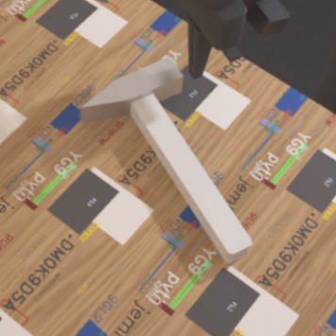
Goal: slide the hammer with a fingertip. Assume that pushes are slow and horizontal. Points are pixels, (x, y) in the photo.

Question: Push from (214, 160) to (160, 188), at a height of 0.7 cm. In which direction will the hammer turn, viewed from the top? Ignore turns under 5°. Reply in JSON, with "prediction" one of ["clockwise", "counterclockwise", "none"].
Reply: {"prediction": "clockwise"}
